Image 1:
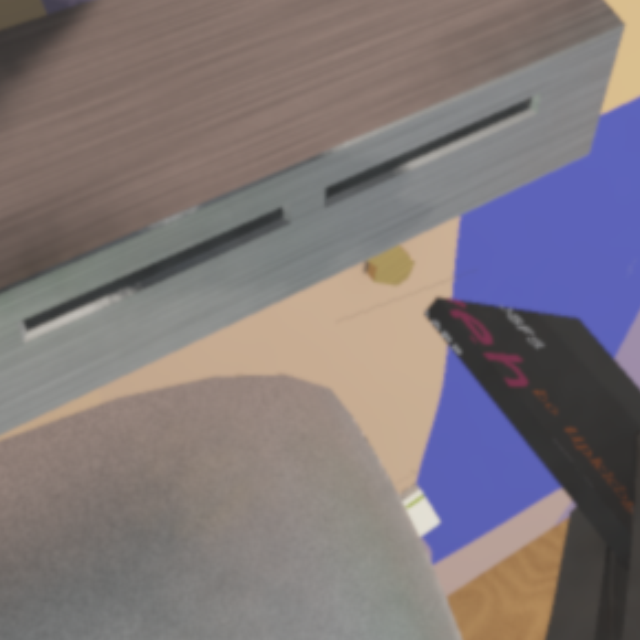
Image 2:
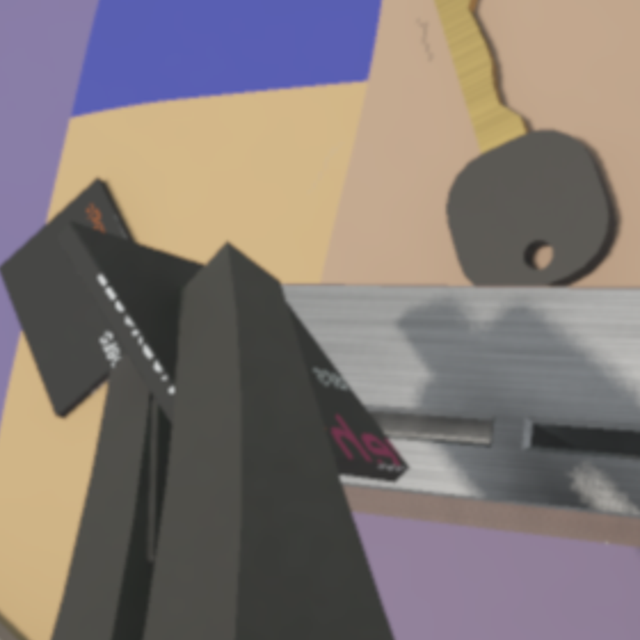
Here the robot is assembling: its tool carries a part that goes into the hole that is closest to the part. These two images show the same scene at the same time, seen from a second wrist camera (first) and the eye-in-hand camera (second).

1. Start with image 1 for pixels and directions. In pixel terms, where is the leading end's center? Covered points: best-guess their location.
(506, 314)
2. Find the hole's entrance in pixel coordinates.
(436, 148)
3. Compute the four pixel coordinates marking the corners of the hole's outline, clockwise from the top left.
(329, 189), (536, 97), (533, 112), (329, 203)
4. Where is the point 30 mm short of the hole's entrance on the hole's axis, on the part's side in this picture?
(608, 372)
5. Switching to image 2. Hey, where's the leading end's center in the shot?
(333, 380)
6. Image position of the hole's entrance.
(388, 422)
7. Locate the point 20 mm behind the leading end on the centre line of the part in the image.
(213, 350)
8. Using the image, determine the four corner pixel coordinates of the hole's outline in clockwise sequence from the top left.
(298, 404), (489, 418), (487, 441), (295, 425)
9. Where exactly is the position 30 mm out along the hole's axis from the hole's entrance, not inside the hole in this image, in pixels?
(236, 353)
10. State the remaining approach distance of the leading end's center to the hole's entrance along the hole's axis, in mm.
19.8 mm
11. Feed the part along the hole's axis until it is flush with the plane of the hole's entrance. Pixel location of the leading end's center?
(426, 423)
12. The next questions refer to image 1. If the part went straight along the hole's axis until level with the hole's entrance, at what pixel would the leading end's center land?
(396, 167)
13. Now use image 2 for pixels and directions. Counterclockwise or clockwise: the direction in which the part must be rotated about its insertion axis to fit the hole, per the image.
counterclockwise
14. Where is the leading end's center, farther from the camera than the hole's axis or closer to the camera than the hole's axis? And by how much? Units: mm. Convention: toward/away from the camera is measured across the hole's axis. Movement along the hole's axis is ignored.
4.4 mm closer
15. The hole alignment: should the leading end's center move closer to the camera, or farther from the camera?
Farther
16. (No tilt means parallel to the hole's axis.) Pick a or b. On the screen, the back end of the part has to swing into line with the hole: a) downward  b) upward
b
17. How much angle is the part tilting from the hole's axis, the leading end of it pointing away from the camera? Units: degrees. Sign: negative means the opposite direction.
2
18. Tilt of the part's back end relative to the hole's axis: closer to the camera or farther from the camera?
Closer
